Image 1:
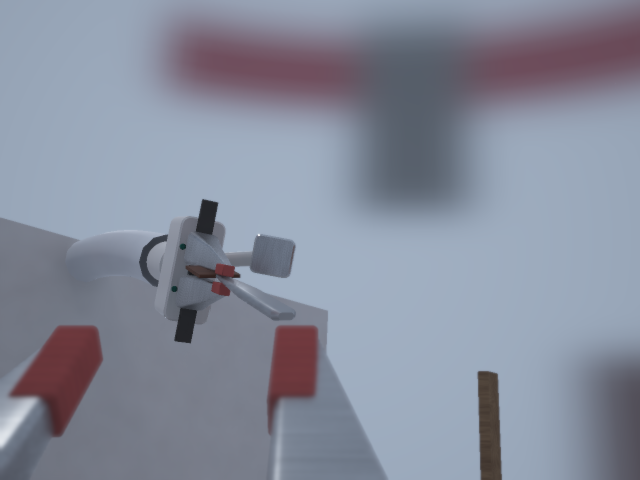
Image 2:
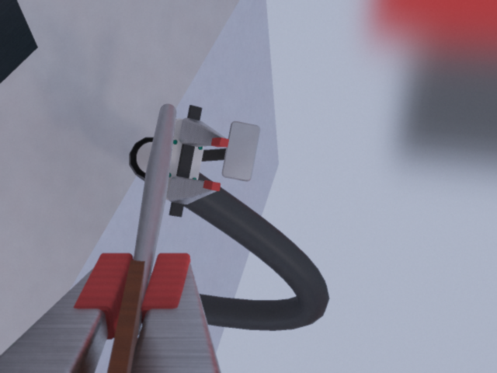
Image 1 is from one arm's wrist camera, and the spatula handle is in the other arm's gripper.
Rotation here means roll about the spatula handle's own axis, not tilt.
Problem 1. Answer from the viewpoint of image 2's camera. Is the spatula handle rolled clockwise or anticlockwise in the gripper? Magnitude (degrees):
Clockwise, 10 degrees
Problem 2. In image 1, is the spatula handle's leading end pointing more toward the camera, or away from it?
Toward
